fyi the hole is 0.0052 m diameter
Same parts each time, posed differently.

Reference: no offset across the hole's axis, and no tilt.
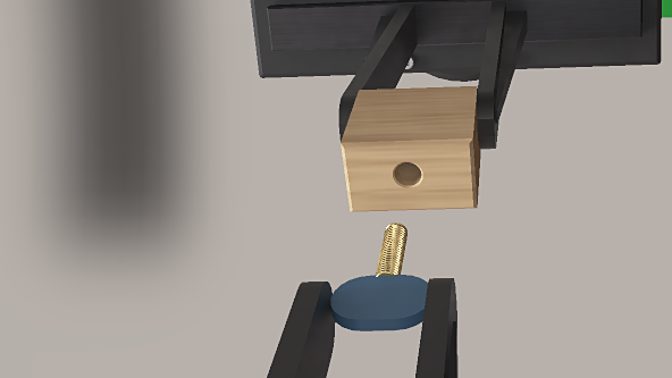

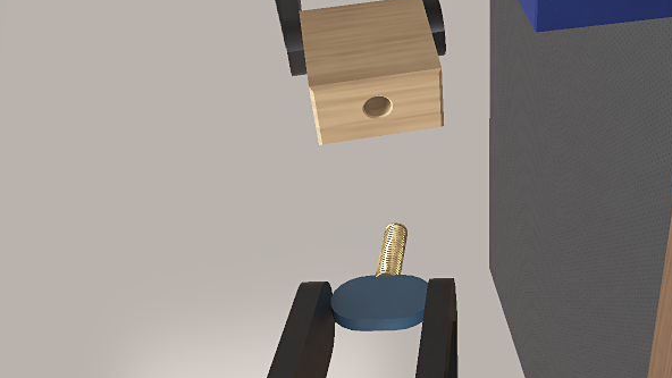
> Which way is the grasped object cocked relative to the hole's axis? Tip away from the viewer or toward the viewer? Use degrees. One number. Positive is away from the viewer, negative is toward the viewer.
18.2
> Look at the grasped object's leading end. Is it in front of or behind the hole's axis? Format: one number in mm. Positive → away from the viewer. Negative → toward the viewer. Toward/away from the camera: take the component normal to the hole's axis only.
3
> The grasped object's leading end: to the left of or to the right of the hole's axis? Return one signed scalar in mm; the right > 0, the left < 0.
-1
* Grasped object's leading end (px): [396, 231]
